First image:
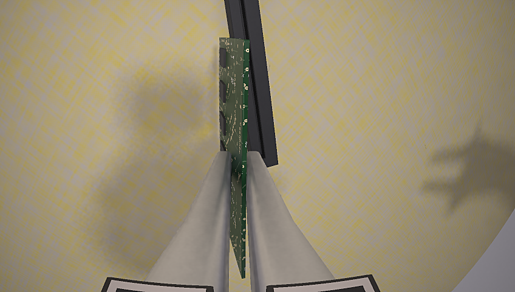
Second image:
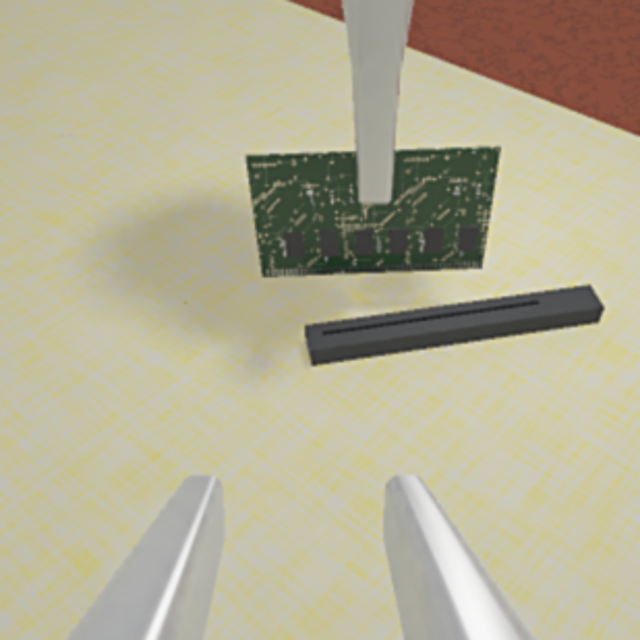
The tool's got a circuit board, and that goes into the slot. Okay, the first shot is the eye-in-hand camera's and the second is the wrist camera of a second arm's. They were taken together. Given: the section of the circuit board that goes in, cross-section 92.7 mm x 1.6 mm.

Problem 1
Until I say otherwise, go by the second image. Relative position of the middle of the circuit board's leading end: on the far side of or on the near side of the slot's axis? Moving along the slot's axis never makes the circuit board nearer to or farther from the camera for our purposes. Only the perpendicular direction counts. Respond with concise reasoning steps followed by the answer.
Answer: The second image: leading end at (372, 272), slot at (433, 317)
The first image: leading end at (221, 132), slot at (252, 79)
Let g be the gap along the axis, d the offset away from the second image's camera, and s the offset to the right in the second image
s ≈ -26.8 mm
In the second image it looks 15.4 mm out along the axis: 0.75 g + 0.66 d + 0.04 s = 15.4
In the first image it looks -2.1 mm out along the axis: 0.33 g - 0.89 d - 0.31 s = -2.1
Solving: g = 8.8 mm, d = 15.0 mm
Answer: Far side
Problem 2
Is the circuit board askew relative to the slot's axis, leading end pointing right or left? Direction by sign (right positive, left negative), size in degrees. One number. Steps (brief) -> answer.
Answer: Leading end at (372, 272)
30 mm back along its center line: (372, 207)
If it were straight, that would be at (374, 209)
The difference has a component of 1.8 px left
At about 2.58 px/mm, that's 1.8 / 2.58 = 0.7 mm
Its rear end leans asin(0.7 / 30) = 1° that way, so its leading end points right
Answer: +1
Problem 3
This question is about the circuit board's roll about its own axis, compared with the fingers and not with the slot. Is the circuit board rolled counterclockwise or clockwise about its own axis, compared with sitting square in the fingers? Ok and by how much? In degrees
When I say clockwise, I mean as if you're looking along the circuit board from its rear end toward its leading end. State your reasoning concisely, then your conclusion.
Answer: Across its leading end, its midline runs from (267, 276) to (476, 268)
Square in the fingers, that would run from (267, 276) to (476, 268)
So it's rolled about 0°
Answer: 0°
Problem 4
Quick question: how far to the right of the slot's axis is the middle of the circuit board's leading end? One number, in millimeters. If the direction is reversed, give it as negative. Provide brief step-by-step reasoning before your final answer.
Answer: Leading end at (372, 272), slot at (433, 317)
Gap along the axis ≈ 8.8 mm
Pushed straight in, it lands at (371, 289)
Its miss has a component of 63.2 px left
Scale that way ≈ 2.36 px/mm
Offset = 63.2 / 2.36 = 26.8 mm
Answer: -26.8
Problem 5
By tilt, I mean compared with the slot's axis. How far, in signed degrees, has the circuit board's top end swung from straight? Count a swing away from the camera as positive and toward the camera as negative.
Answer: +2°
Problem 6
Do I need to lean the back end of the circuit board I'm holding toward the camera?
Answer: Yes.
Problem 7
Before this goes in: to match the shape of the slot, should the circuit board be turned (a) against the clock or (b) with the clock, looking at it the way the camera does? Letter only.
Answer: a
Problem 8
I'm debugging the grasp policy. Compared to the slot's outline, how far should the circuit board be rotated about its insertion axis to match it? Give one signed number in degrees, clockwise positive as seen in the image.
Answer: -10°
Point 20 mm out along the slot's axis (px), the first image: (265, 86)
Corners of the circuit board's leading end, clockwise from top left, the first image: (219, 42), (222, 42), (224, 204), (221, 205)
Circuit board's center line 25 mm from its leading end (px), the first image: (229, 153)
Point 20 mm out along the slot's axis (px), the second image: (438, 278)
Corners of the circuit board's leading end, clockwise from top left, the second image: (267, 275), (476, 267), (476, 269), (267, 277)
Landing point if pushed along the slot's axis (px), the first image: (218, 127)
